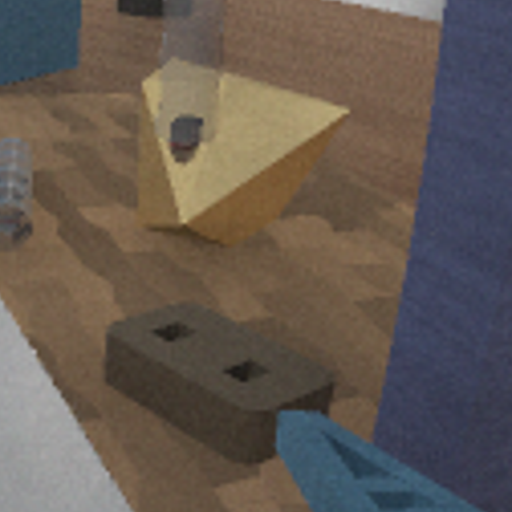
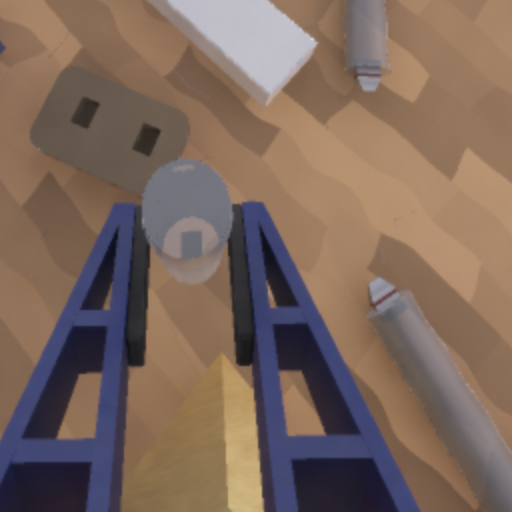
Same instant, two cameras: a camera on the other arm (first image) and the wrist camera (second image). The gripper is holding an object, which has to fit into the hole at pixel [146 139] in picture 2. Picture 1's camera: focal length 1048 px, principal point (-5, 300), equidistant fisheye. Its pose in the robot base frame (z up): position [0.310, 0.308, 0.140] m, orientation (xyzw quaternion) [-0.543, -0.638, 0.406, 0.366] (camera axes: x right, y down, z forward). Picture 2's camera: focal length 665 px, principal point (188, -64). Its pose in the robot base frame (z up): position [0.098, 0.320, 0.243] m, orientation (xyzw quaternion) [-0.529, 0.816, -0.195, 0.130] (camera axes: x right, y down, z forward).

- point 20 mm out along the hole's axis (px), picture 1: (184, 230)

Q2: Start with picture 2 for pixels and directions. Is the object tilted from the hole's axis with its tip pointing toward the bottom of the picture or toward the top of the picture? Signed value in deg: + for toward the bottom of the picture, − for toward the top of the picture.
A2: 2.5
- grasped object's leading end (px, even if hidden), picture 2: (192, 252)
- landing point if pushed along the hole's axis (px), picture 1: (173, 270)
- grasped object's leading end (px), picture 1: (183, 161)

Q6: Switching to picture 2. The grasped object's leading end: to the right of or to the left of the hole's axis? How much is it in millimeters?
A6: right, 12.2 mm

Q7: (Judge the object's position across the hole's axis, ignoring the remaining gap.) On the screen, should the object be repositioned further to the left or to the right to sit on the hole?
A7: It should be repositioned further to the left.
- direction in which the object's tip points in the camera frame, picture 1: [-0.01, 0.90, 0.44]

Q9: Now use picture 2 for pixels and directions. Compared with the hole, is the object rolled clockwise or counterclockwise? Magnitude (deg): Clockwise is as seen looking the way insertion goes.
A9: counterclockwise, 23.6 deg

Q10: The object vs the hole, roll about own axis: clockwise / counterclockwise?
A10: counterclockwise
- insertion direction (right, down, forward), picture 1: [-0.03, 0.91, 0.40]
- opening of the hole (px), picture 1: (174, 332)
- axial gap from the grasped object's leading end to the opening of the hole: 24.1 mm
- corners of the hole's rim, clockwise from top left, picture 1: (149, 331), (178, 322), (198, 332), (168, 342)
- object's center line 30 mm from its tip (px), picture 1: (193, 17)
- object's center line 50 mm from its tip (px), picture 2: (188, 225)
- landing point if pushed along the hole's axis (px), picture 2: (192, 255)

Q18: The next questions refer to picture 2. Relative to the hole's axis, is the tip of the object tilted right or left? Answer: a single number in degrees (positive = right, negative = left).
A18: 0.6
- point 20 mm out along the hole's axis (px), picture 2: (141, 124)
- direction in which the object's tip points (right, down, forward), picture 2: [0.02, 0.50, 0.87]

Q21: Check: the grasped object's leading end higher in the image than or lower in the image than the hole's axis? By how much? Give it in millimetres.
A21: lower, 28.4 mm

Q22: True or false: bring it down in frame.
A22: False

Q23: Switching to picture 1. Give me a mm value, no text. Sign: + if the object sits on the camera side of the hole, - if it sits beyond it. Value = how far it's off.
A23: -30.9

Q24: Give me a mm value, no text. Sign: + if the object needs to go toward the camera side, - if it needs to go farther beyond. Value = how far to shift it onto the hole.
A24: 30.9
